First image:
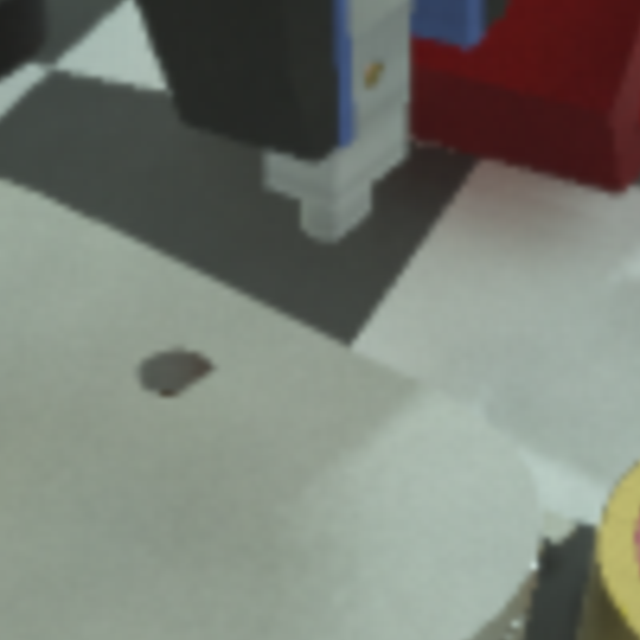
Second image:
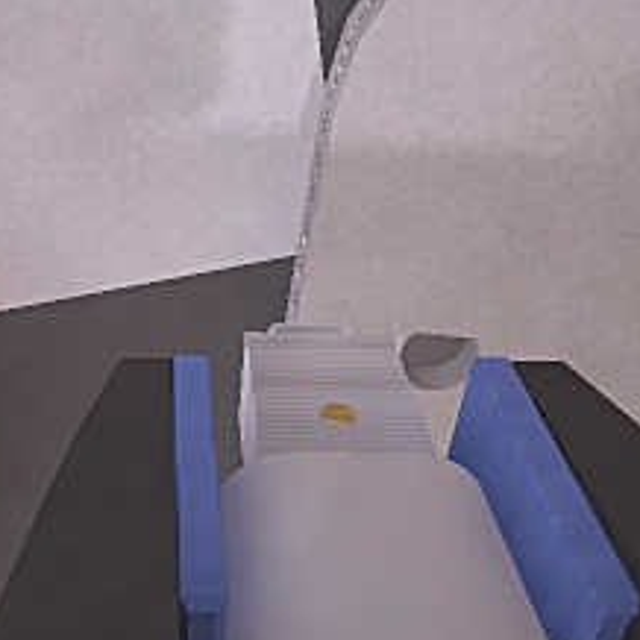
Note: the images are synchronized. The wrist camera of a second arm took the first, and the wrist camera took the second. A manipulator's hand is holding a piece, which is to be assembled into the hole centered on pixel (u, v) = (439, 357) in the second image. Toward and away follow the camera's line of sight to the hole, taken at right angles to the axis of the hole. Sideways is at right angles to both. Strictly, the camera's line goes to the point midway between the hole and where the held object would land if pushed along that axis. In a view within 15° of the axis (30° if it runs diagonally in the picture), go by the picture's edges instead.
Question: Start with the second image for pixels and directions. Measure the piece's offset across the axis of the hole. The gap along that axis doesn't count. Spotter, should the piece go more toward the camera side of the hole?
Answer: No

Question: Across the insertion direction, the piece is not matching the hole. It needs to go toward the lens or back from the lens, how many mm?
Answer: Back from the lens, 11 mm.

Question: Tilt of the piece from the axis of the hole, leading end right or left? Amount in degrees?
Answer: Left, 2.7 degrees

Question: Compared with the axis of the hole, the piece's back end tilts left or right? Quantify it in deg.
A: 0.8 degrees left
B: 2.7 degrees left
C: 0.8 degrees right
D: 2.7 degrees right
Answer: D

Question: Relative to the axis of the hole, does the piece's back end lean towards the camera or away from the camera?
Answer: Away

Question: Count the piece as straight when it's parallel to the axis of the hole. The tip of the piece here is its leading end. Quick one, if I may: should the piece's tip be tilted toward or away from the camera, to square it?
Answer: Away

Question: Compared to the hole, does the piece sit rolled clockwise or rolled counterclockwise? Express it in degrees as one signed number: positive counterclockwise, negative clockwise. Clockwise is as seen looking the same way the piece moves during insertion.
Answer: 3.4

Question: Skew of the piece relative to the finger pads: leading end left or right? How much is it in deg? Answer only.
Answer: Right, 1.2 degrees
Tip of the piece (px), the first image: [335, 221]
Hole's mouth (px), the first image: [176, 373]
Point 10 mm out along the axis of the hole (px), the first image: [175, 277]
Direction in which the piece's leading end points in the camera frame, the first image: [0.13, 0.73, 0.68]
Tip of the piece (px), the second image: [304, 343]
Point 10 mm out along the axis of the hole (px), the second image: [461, 417]
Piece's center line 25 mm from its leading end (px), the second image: [357, 574]
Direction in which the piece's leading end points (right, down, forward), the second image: [0.03, -0.59, 0.80]
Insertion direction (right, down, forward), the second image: [0.08, -0.58, 0.81]
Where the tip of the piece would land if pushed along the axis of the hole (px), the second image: [297, 280]
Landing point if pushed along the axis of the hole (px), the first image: [328, 331]

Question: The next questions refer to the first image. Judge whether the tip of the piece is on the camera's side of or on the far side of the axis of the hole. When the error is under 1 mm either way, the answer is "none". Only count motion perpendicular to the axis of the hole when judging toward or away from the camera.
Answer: Far side

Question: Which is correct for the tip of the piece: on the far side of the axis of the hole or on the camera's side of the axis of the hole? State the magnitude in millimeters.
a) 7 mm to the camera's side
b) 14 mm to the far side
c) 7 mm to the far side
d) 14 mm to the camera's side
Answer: c
